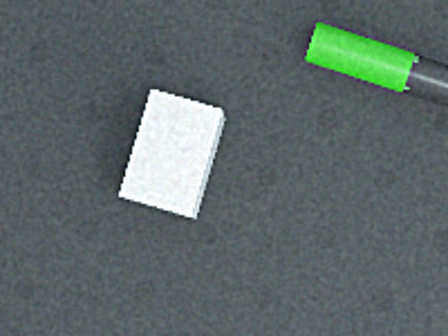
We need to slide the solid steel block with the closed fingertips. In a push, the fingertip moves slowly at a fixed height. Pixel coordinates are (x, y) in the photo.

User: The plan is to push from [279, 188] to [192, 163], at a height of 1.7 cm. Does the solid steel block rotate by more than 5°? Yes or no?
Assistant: No

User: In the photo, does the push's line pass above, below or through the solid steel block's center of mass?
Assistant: Through it

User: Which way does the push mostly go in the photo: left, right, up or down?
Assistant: left
